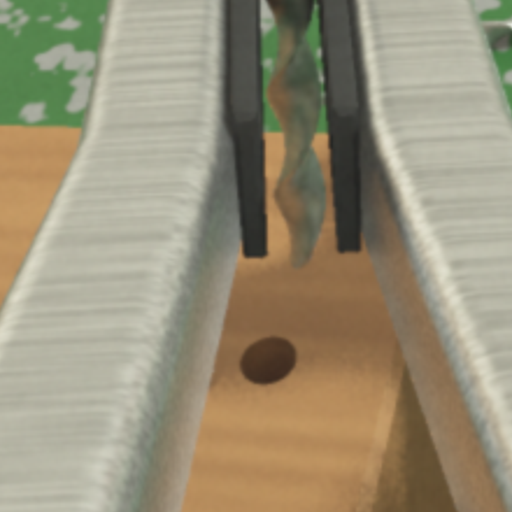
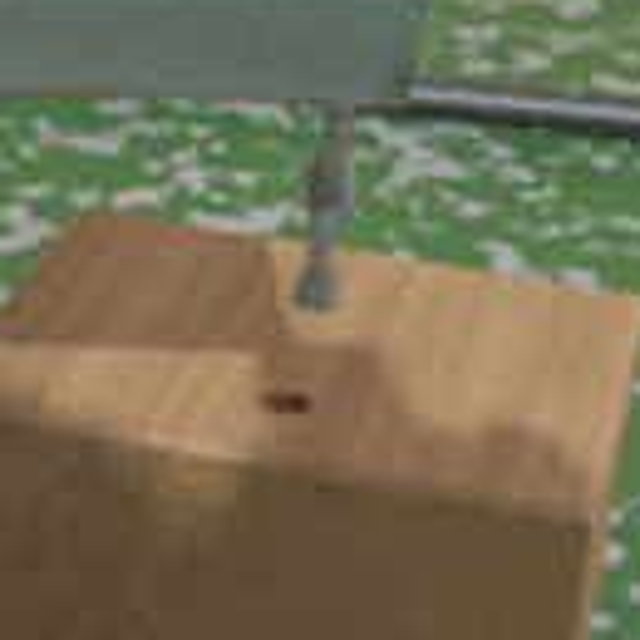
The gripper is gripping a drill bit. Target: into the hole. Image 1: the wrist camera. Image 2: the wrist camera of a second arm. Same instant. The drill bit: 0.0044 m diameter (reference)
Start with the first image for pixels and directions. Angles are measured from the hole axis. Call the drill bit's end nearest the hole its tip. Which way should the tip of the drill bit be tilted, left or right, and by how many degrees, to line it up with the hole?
Right, 9 degrees
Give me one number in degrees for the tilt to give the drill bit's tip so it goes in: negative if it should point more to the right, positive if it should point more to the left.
-9°
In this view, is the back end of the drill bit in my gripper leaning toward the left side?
No
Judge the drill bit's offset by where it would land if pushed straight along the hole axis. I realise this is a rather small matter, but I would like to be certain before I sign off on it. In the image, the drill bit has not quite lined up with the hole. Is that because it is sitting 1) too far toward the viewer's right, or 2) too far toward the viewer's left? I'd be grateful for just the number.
1
